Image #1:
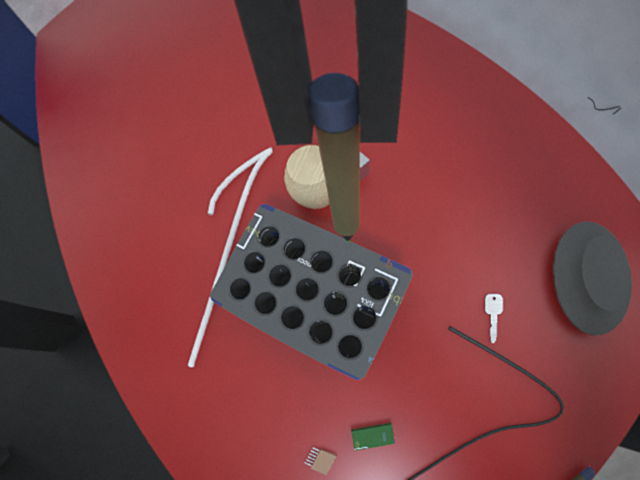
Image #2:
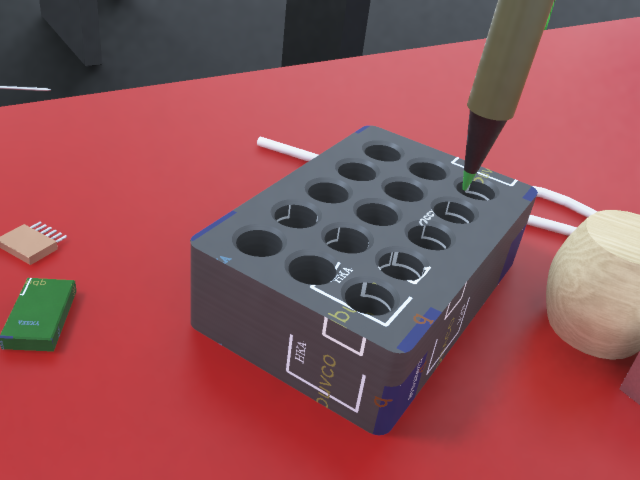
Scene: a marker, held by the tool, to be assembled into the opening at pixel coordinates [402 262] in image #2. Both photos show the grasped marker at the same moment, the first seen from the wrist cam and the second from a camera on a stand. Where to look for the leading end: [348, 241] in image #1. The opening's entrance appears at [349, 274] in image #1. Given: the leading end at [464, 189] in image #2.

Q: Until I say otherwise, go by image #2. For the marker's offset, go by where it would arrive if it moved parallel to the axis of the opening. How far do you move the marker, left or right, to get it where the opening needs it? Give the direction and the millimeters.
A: 15.7 mm left

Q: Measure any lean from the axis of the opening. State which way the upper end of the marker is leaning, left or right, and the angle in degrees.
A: Right, 2 degrees
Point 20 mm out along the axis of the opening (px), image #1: [349, 268]
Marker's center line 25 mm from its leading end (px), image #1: [347, 228]
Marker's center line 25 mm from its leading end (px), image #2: [484, 127]
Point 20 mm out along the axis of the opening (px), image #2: [411, 221]
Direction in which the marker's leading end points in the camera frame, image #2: [-0.15, 0.80, 0.59]
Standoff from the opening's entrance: 3.72 cm
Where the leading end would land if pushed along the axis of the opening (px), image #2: [442, 269]
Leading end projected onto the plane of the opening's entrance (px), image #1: [349, 255]
